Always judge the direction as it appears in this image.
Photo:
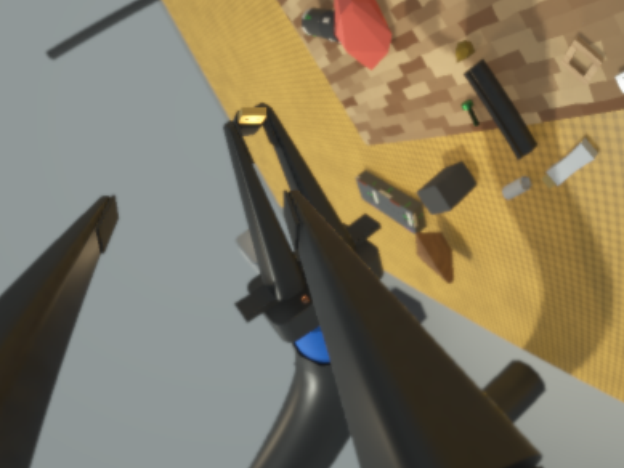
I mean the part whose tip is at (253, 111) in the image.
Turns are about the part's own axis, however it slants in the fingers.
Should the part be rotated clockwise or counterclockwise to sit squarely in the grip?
counterclockwise
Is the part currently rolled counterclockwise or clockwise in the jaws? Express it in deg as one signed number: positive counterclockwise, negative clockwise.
-29.5
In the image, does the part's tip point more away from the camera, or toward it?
toward
